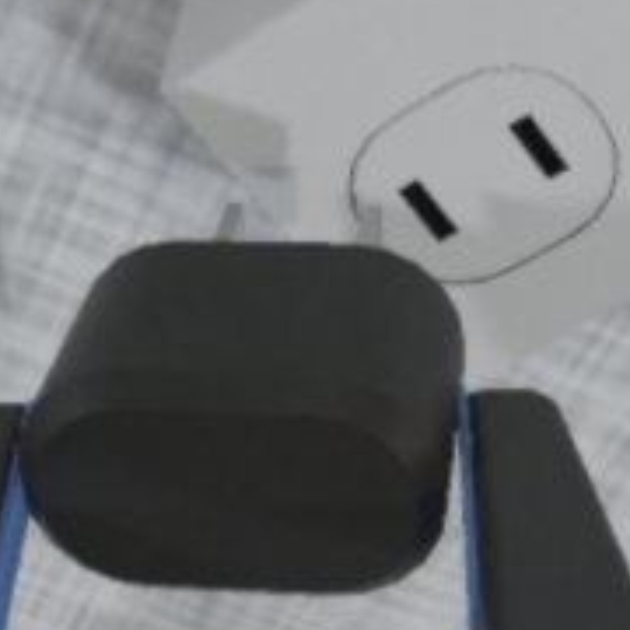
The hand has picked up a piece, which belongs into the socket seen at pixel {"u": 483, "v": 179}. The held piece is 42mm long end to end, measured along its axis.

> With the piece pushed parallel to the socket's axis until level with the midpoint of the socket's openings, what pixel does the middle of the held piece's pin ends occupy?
(311, 182)
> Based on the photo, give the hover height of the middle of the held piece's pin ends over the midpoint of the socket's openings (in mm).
8.9 mm
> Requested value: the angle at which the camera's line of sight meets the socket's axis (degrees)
31 deg
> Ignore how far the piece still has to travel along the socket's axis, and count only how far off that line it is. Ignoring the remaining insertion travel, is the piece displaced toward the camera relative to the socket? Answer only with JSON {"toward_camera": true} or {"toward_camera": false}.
{"toward_camera": false}
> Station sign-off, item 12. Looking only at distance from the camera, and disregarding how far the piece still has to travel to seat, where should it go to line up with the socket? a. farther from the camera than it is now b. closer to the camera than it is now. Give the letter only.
b
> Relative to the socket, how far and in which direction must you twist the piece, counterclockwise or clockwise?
Twist it 33° counterclockwise.
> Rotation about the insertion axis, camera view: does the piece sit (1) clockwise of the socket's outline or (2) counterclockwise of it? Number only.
1
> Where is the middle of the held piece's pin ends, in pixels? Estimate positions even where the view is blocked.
(306, 232)
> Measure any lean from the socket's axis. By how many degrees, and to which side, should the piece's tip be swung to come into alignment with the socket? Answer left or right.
5 degrees, left
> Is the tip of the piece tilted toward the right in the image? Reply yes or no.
yes
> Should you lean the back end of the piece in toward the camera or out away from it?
away
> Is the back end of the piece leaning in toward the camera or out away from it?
toward
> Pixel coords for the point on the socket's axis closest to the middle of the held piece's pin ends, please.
(485, 229)
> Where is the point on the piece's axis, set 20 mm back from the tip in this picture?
(272, 343)
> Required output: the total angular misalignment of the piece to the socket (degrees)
7 deg
